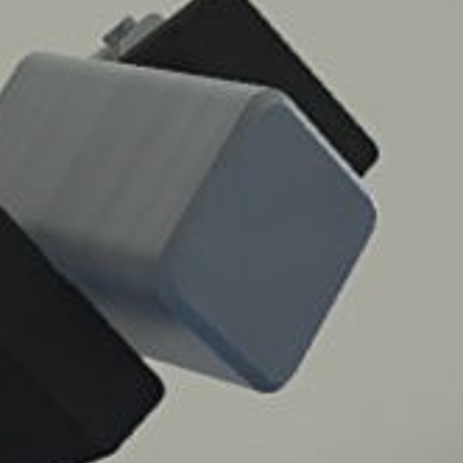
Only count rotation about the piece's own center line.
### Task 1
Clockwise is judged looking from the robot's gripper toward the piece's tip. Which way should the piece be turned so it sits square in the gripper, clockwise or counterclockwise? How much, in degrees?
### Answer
counterclockwise, 19°

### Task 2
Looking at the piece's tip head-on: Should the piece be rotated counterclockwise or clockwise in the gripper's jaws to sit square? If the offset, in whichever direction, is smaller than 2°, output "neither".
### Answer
clockwise
